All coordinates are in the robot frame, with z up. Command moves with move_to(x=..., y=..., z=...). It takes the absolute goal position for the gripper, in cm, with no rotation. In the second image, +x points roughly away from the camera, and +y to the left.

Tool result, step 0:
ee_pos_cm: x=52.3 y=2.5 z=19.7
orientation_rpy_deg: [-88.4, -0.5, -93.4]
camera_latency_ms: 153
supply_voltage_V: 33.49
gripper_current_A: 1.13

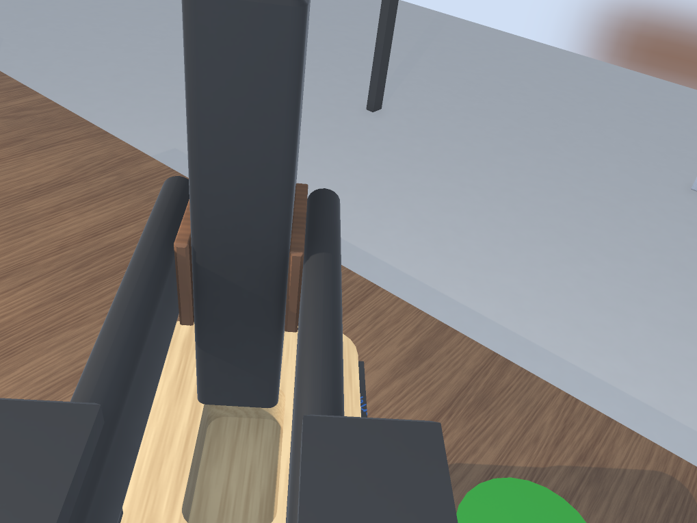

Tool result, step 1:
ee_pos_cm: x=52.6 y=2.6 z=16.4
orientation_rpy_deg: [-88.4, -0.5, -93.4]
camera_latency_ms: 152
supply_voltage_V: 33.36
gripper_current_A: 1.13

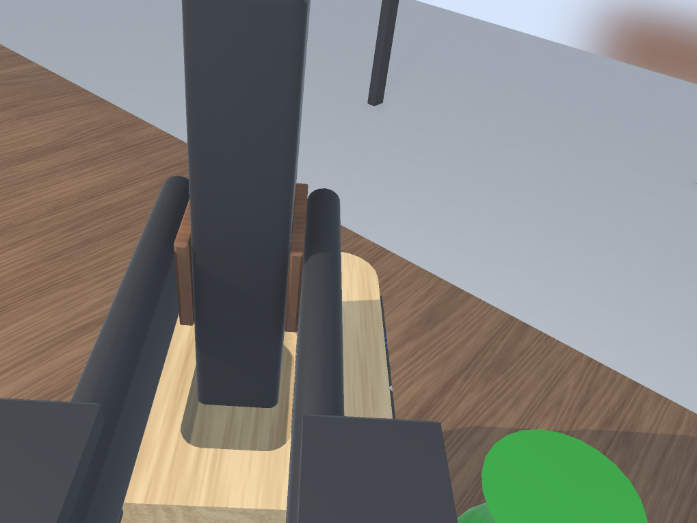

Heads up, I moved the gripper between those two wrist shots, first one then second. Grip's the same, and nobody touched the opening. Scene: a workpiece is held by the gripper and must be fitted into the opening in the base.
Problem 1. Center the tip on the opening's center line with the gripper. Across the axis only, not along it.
move_to(x=52.5, y=2.6, z=16.4)
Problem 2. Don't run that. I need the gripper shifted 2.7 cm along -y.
move_to(x=52.6, y=-0.1, z=16.4)
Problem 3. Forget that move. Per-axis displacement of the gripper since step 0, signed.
x=0.3 y=0.1 z=-3.3
